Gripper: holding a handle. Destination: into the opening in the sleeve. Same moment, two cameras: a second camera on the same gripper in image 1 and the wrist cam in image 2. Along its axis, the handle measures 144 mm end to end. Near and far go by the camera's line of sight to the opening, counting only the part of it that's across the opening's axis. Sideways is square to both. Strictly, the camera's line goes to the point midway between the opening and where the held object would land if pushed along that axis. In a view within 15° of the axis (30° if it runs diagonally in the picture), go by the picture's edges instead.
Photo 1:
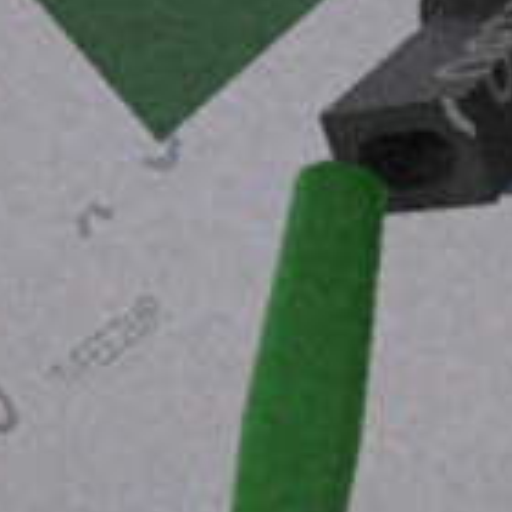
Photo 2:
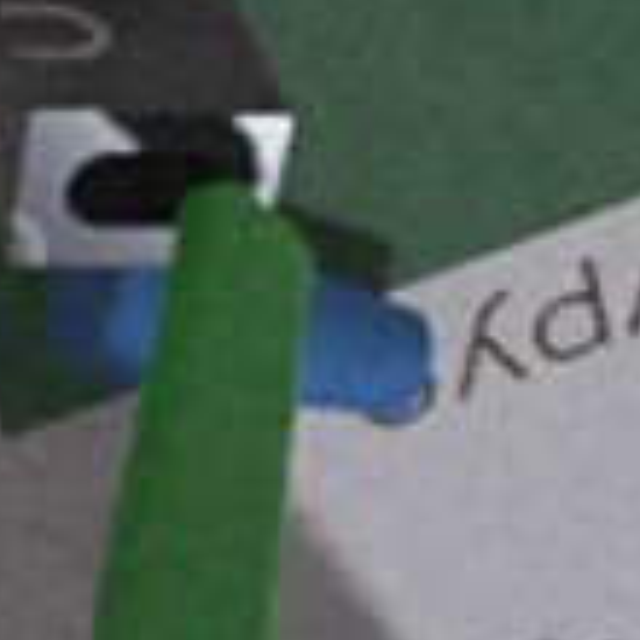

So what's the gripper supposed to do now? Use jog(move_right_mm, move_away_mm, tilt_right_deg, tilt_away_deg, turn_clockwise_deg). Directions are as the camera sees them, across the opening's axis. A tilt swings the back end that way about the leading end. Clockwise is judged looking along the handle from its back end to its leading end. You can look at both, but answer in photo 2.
jog(-6.4, -3.6, 15, 15, -28)
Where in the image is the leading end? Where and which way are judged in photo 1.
[343, 173]
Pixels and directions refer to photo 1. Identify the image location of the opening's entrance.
[405, 159]
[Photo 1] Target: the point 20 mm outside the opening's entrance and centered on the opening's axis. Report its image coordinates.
[334, 233]
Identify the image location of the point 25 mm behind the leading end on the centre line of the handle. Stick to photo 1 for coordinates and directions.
[326, 278]
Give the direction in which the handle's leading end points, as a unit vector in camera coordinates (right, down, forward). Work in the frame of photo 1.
[0.00, -0.49, 0.87]
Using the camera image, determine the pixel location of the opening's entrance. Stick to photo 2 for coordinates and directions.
[149, 190]
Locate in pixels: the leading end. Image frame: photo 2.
[250, 215]
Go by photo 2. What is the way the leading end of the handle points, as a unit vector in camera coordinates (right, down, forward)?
[0.00, -0.49, 0.87]
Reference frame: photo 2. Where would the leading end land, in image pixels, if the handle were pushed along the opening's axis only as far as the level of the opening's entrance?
[241, 194]
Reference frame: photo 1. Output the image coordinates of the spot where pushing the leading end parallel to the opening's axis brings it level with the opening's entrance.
[352, 163]
